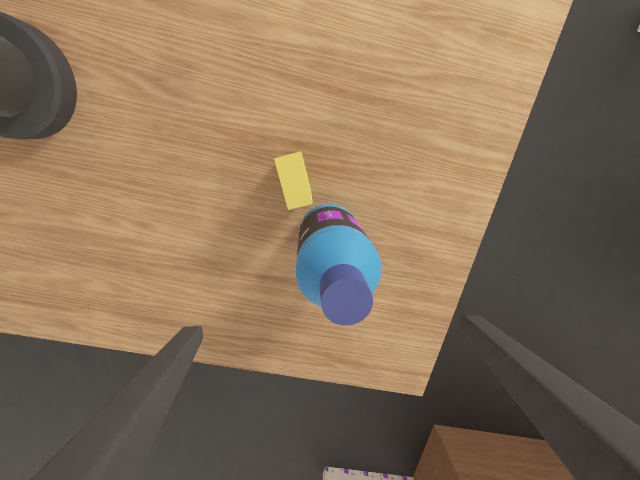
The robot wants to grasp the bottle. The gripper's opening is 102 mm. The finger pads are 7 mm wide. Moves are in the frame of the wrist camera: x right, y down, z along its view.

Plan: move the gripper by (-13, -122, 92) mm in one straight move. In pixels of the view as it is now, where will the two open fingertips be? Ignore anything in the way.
(235, 114) and (382, 112)

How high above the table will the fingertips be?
60 mm

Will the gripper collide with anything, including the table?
No.

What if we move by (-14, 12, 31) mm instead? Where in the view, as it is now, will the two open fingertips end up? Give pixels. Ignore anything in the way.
(197, 337) and (404, 328)

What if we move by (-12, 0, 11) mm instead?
(184, 323) and (421, 314)
